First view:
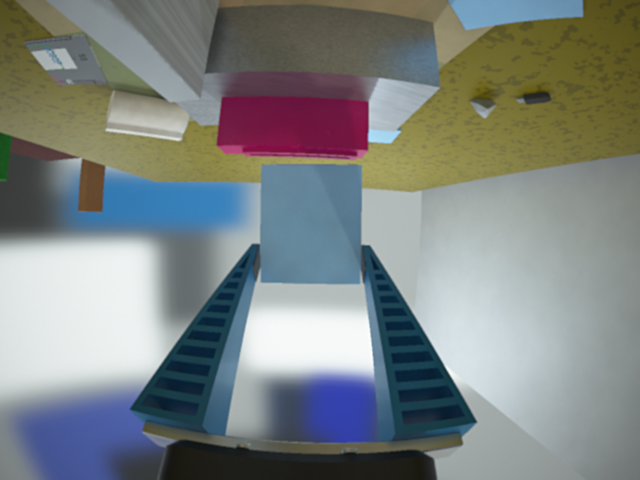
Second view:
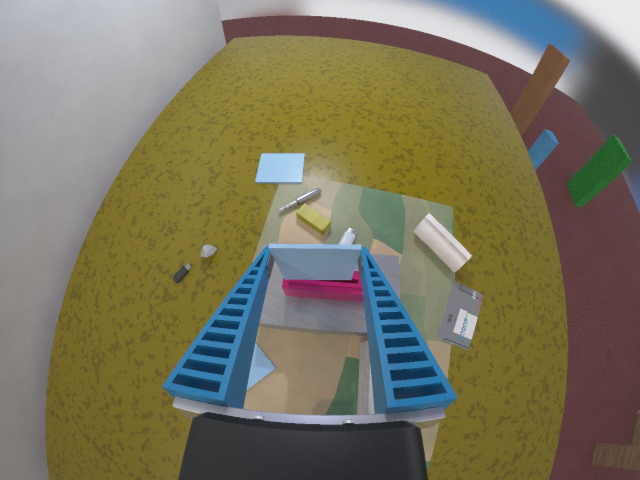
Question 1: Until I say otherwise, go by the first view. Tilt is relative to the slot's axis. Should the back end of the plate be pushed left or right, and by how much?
Left, 1.6°
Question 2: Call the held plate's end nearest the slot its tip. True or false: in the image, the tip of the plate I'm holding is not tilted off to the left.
False
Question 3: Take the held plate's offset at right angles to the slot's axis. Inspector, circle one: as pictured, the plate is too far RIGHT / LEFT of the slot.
Right
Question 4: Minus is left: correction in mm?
-7.5 mm
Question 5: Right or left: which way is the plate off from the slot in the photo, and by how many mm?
Right, 7.5 mm
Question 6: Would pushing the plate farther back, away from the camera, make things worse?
No
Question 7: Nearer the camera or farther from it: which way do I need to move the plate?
Farther from it.
